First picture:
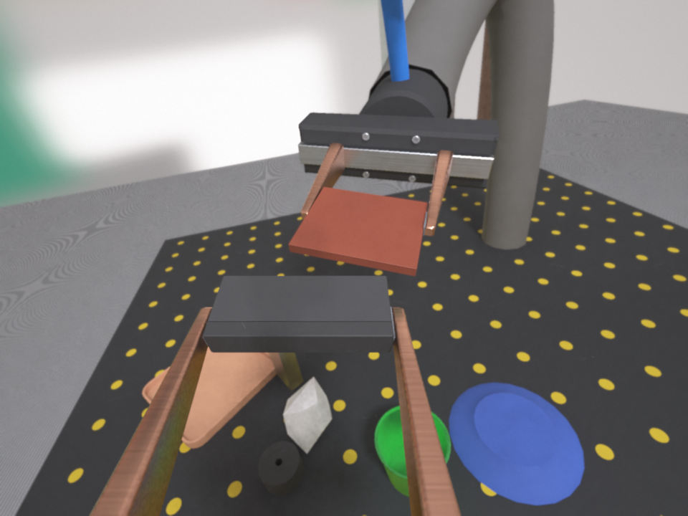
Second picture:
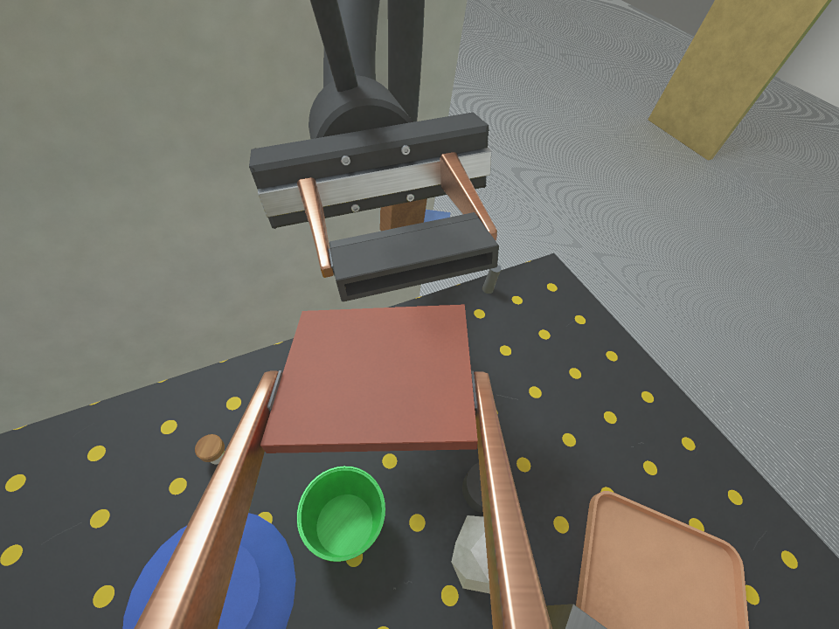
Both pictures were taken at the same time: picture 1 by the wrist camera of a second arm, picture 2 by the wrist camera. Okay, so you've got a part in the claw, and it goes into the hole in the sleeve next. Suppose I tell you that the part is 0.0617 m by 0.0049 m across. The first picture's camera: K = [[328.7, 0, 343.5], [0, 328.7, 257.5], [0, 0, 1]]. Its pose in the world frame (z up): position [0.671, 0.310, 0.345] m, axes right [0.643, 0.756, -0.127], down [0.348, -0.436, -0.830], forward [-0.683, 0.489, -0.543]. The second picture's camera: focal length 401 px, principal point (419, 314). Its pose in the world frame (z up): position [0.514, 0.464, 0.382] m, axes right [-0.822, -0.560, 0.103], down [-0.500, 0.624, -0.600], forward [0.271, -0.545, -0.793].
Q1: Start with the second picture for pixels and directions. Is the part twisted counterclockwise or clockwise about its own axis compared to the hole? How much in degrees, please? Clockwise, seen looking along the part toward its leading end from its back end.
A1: clockwise, 0.1°
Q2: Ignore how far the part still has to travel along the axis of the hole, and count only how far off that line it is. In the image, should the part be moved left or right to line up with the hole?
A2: Right
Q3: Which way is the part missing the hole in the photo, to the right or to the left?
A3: It's missing it to the left.
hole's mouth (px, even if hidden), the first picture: (305, 284)
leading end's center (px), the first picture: (350, 259)
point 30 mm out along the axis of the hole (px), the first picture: (310, 238)
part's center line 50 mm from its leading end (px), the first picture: (372, 202)
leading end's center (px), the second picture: (383, 312)
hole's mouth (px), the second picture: (420, 273)
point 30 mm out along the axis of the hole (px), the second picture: (442, 321)
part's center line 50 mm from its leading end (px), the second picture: (370, 431)
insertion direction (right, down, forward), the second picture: [-0.25, -0.66, 0.71]
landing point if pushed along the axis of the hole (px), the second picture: (375, 286)
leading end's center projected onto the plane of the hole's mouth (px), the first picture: (350, 286)
